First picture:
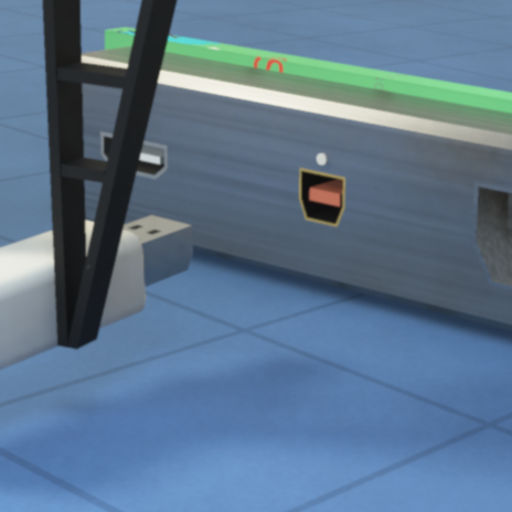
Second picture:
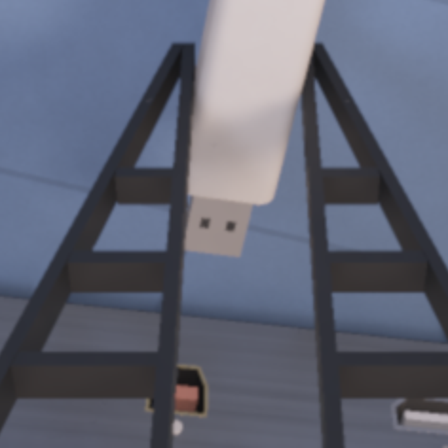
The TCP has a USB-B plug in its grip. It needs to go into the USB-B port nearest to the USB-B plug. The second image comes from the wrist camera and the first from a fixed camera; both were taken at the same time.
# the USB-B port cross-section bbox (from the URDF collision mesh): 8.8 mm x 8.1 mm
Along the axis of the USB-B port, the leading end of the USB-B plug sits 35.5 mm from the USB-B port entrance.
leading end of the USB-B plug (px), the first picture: (173, 242)
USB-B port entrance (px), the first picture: (321, 198)
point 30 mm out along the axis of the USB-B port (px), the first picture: (200, 236)
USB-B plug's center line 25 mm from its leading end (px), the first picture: (41, 292)
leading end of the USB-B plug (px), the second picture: (211, 235)
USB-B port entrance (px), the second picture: (177, 388)
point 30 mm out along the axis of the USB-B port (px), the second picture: (204, 260)
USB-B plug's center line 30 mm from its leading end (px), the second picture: (250, 65)
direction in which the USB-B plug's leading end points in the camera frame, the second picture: [-0.18, 0.85, 0.49]
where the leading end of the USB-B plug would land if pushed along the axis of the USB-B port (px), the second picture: (179, 390)
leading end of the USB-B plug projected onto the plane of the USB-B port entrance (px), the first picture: (320, 196)

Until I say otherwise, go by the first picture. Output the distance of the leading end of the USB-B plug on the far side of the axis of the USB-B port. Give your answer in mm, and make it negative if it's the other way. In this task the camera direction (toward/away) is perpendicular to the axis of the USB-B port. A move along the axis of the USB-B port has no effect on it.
0.2

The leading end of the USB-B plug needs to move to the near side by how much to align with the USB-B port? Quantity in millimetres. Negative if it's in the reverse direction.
0.2

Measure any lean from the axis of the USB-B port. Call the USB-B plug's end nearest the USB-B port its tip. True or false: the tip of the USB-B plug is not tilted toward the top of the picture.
False

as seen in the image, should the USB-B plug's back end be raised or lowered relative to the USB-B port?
it should be raised.

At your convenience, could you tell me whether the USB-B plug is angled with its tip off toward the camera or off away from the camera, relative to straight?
Toward

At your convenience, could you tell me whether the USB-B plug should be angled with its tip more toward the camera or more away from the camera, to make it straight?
Away
